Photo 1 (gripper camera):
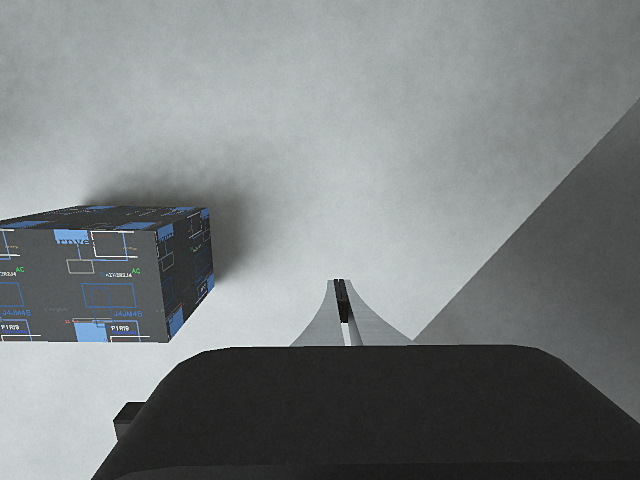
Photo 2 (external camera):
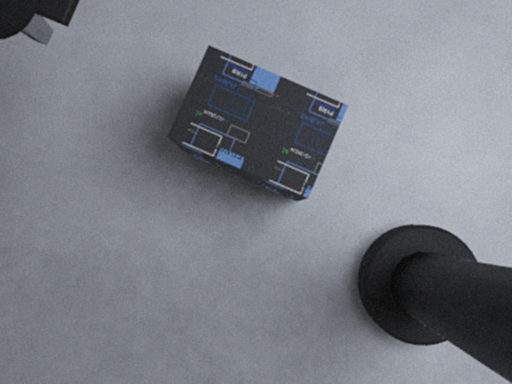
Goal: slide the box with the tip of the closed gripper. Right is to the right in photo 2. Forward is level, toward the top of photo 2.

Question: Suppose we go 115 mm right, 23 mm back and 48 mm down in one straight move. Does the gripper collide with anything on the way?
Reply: Yes
